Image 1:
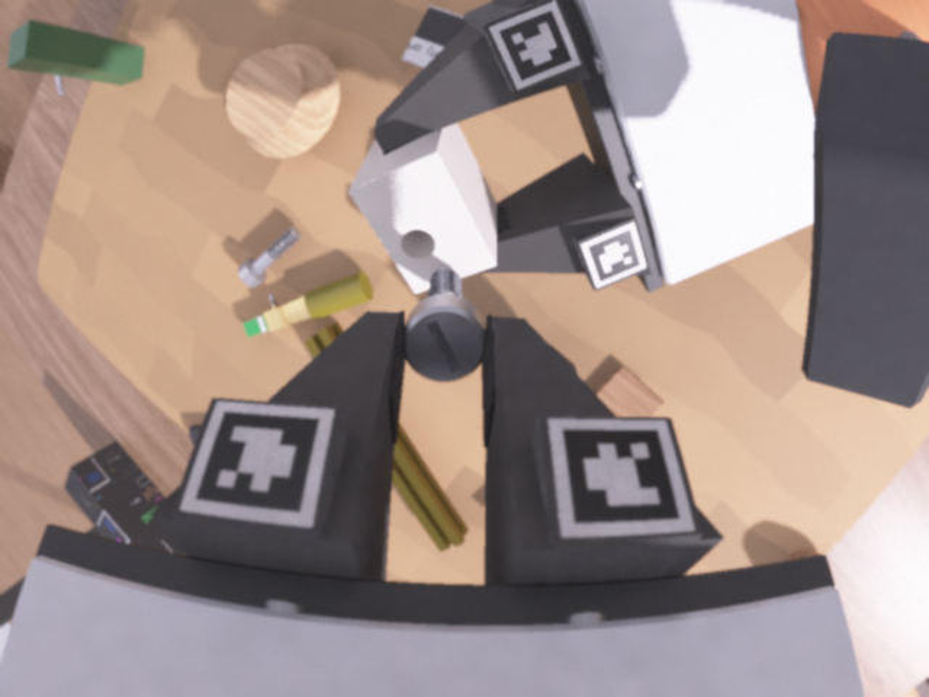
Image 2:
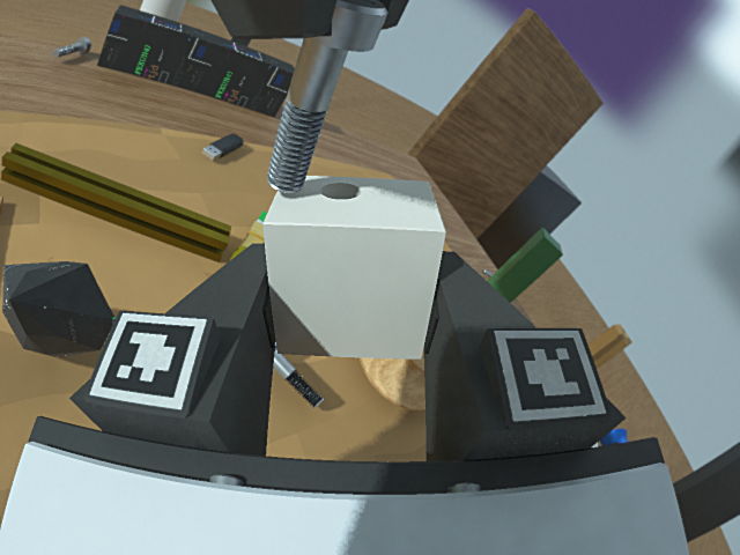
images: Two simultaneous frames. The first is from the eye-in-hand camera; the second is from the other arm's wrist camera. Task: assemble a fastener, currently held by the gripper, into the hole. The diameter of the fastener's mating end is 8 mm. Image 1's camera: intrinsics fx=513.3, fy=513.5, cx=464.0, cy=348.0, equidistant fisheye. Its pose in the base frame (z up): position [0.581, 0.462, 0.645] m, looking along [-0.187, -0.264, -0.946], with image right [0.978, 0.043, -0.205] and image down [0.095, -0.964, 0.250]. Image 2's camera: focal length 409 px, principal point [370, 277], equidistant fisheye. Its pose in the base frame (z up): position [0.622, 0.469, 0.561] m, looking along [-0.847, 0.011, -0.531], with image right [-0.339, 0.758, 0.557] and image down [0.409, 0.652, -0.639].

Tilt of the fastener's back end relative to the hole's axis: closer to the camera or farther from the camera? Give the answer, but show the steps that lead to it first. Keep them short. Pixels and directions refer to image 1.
If it were straight, the fastener would be seen about 37° from end-on
It's seen about 17° from end-on
Its back end leans 37 - 17 = 20° closer to the camera, so its tip points farther from the camera
Answer: Closer

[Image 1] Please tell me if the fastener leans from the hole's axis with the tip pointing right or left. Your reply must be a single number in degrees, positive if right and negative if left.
-1

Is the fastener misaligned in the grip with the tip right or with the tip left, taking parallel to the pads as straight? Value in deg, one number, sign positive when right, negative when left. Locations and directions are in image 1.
-1

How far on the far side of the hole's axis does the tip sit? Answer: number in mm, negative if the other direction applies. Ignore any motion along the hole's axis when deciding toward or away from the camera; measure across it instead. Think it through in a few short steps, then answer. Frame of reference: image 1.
Image 1: tip at [445, 282], hole at [418, 244]
Image 2: tip at [285, 181], hole at [340, 190]
Let g be the gap along the axis, d the offset away from image 1's camera, and s the offset to the right in image 1
s ≈ 8.3 mm
In image 1 it looks 7.8 mm out along the axis: 0.55 g + 0.83 d - 0.05 s = 7.8
In image 2 it looks 1.7 mm out along the axis: 0.91 g + 0.25 d - 0.33 s = 1.7
Solving: g = 2.6 mm, d = 8.1 mm
Answer: 8.1
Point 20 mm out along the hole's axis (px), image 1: [406, 295]
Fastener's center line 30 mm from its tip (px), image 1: [444, 327]
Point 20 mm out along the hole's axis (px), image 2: [343, 97]
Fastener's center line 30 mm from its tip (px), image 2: [325, 45]
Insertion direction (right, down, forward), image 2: [-0.06, 0.80, 0.59]
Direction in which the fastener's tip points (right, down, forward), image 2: [-0.34, 0.62, 0.71]
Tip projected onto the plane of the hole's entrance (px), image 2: [285, 193]
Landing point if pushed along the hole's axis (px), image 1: [446, 276]

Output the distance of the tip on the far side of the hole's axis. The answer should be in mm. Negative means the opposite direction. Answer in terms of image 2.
-0.9

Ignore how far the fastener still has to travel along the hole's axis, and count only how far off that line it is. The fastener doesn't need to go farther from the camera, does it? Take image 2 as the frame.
Yes, it does.

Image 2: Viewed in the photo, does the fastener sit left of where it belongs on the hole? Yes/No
Yes

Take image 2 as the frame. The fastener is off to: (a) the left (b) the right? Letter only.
a

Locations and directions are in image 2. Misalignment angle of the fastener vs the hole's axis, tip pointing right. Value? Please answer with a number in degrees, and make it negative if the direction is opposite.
-15

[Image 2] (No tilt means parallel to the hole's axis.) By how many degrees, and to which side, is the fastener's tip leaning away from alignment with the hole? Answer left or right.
15 degrees, left
